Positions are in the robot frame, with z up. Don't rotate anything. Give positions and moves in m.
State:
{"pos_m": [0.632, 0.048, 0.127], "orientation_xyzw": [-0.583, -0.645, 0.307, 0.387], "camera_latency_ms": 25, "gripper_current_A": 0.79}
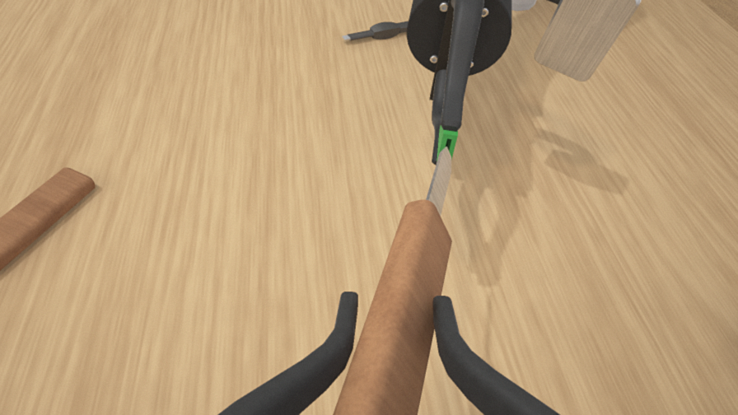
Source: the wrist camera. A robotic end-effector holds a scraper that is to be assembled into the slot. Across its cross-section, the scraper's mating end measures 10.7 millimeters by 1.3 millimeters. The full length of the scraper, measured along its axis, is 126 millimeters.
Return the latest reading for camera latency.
25 ms
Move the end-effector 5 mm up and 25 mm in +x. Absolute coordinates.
[0.657, 0.048, 0.132]
